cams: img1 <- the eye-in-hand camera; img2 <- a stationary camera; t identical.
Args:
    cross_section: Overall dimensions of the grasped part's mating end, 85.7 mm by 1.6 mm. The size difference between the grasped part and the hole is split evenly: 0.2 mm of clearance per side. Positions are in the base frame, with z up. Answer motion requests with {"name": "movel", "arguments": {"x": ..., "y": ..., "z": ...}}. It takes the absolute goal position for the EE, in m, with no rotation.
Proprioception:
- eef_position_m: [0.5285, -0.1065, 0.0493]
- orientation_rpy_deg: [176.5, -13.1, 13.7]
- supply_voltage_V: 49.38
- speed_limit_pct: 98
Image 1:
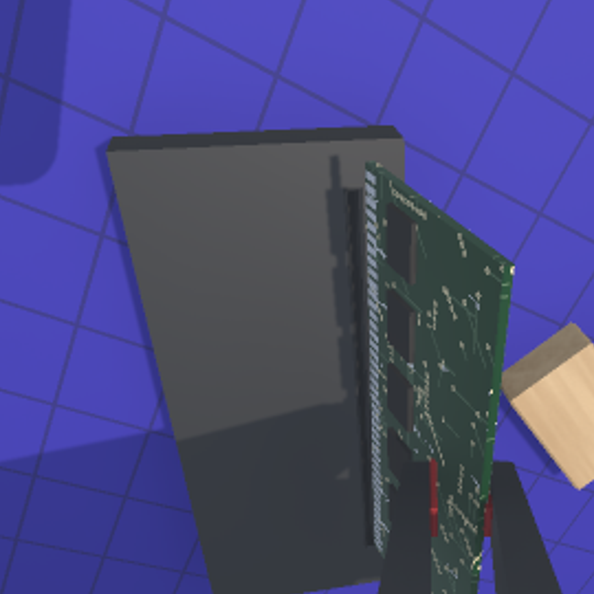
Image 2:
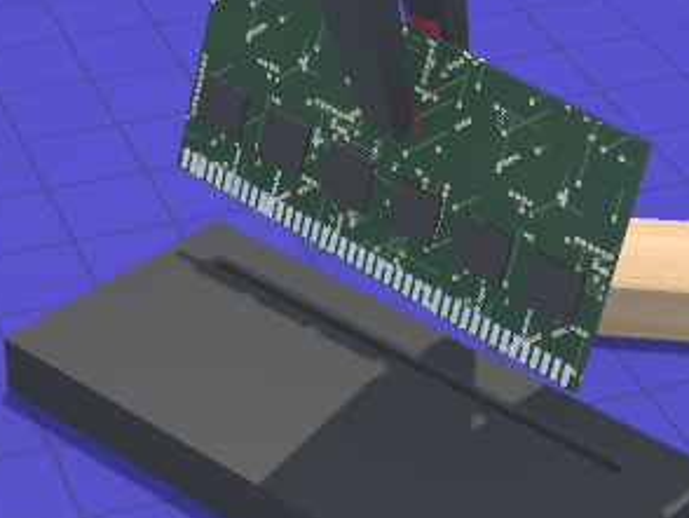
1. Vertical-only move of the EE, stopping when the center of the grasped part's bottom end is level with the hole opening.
{"name": "movel", "arguments": {"x": 0.5285, "y": -0.1065, "z": 0.0372}}
